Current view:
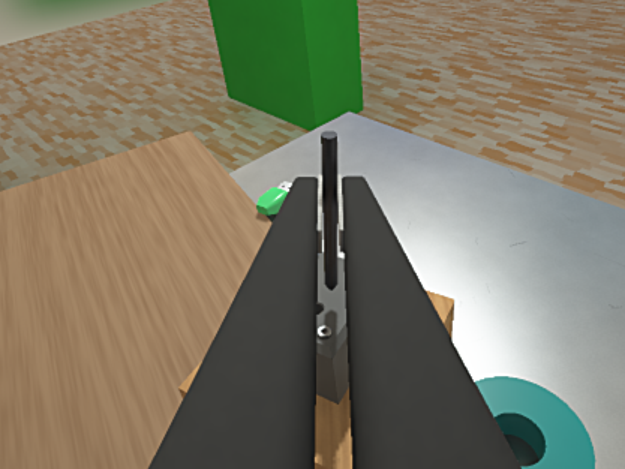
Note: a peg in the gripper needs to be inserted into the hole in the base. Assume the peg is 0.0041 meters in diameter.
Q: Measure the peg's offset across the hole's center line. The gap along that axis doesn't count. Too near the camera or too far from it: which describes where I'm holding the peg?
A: Too far from it.
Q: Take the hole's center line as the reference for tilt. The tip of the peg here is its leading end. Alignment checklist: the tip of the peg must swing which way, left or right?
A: right
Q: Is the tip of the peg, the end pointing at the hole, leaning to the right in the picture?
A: No
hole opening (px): (316, 308)
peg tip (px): (331, 288)
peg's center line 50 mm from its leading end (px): (329, 144)
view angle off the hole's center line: 43 degrees
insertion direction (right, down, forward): [0.09, 0.83, 0.55]
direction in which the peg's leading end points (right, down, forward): [0.01, 0.84, 0.54]
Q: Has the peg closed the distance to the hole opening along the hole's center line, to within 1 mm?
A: no
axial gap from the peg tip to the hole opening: 5.4 mm
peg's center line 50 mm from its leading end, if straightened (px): (313, 146)
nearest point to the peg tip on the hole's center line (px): (314, 296)
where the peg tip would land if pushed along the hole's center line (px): (332, 301)
